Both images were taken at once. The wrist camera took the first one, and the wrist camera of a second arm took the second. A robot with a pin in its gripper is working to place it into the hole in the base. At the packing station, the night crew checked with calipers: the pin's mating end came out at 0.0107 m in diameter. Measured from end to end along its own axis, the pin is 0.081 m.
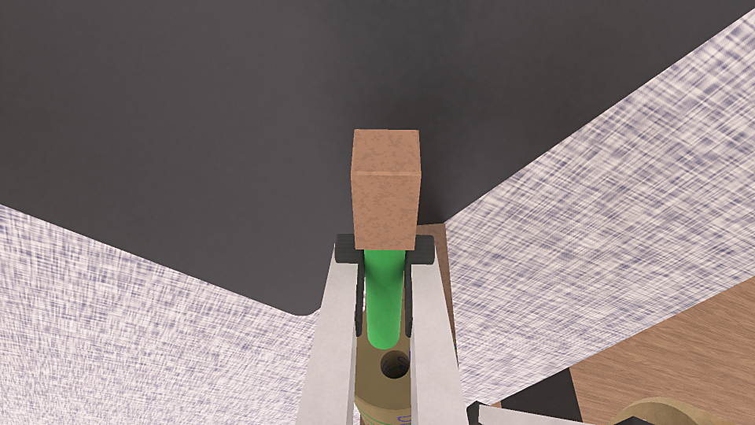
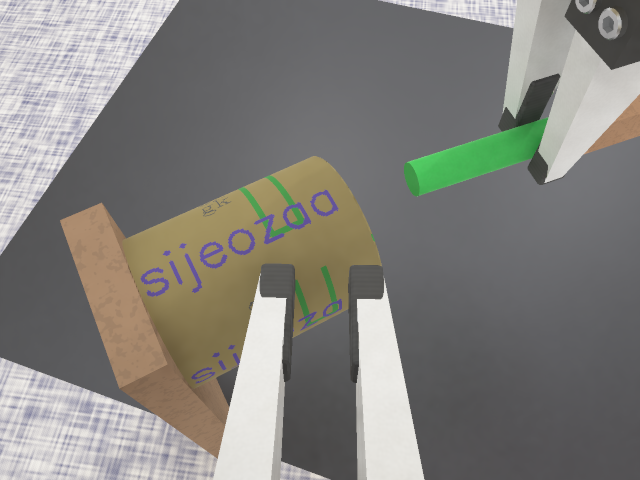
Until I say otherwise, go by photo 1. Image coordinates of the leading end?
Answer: [383, 334]
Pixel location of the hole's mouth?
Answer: [394, 364]
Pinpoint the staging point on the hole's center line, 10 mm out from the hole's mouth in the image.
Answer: [391, 352]
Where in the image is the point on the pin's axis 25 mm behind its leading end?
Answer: [384, 295]
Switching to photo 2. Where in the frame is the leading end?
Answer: [411, 179]
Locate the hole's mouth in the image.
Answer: [343, 214]
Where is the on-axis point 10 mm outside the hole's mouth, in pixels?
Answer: [373, 200]
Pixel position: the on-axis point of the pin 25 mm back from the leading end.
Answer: [486, 155]
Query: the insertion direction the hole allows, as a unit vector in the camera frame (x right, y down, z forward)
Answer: [-0.88, 0.42, -0.22]
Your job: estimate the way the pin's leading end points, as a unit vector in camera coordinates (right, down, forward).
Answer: [-0.94, 0.31, -0.15]
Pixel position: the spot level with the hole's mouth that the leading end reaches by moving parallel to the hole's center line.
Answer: [341, 212]
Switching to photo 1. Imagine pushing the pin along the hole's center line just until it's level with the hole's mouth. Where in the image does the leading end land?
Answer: [392, 364]
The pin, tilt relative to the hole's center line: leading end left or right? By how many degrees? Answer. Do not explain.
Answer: 8° left
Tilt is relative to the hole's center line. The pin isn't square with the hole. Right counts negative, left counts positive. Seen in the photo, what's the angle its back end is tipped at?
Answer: -8°
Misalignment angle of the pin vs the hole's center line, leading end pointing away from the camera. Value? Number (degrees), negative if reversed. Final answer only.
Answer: 3
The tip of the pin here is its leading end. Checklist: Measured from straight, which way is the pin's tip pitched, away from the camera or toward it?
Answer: The tip is pitched 3° away from the camera.
